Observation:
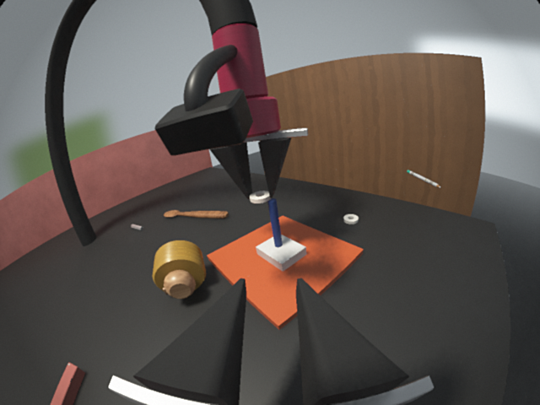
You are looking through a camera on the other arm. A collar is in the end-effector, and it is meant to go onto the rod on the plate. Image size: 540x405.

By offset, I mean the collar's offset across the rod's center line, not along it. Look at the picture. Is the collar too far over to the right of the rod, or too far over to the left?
left
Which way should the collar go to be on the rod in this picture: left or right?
right
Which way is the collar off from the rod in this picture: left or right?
left
